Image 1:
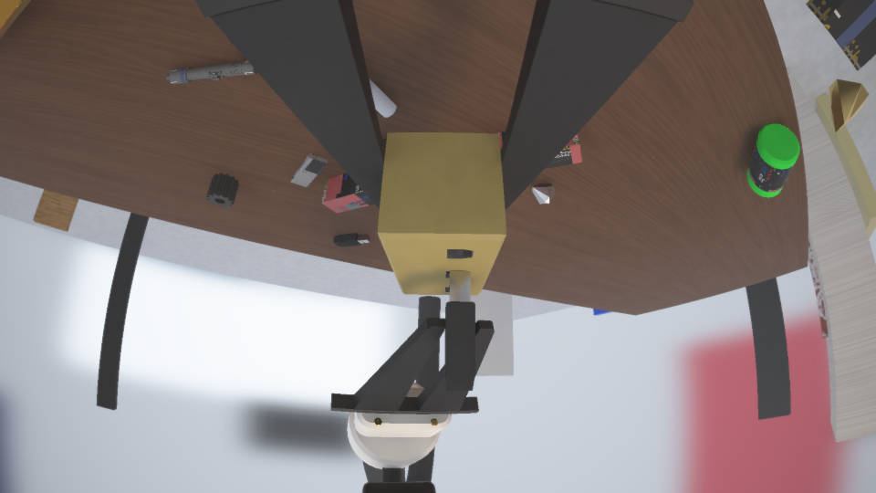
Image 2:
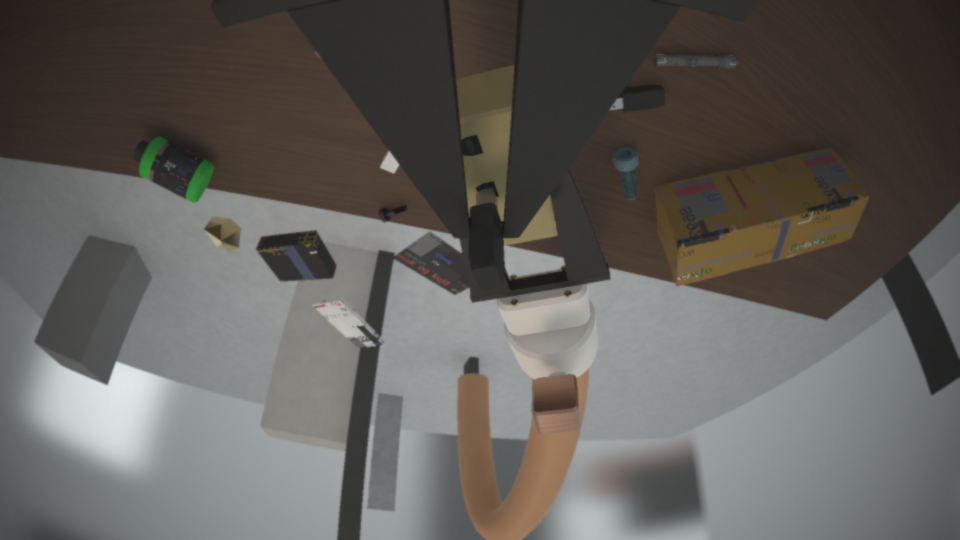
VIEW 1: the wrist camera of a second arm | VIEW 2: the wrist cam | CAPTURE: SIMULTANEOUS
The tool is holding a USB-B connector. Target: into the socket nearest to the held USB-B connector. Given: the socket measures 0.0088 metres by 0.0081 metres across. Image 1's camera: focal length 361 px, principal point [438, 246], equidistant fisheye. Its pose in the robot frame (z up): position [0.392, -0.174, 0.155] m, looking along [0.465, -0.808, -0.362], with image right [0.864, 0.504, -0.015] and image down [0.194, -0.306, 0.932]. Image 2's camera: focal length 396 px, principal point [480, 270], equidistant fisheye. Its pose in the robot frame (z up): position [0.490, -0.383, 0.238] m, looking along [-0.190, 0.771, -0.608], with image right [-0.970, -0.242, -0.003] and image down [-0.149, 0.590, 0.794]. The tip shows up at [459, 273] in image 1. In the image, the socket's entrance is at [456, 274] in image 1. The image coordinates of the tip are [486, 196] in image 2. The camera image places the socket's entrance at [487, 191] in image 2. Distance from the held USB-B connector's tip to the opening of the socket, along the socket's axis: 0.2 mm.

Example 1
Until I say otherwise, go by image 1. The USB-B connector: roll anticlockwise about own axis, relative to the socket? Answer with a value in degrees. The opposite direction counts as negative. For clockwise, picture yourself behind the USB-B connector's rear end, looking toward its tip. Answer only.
0.0
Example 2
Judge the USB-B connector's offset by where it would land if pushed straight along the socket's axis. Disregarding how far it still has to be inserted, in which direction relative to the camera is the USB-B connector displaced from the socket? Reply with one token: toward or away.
toward
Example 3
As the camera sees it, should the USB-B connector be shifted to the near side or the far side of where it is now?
the far side
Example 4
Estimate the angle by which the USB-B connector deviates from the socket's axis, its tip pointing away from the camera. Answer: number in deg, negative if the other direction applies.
0.2
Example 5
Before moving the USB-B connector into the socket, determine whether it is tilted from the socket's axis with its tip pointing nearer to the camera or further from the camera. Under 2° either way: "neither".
neither
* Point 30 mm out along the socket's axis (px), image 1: [456, 356]
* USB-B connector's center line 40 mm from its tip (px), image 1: [459, 384]
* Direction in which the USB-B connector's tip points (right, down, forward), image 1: [0.01, -0.93, 0.36]
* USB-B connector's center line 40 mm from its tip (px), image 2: [487, 274]
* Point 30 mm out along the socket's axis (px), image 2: [487, 246]
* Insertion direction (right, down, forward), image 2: [0.00, -0.79, 0.61]
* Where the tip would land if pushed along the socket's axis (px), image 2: [486, 195]
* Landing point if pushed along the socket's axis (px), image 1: [459, 272]
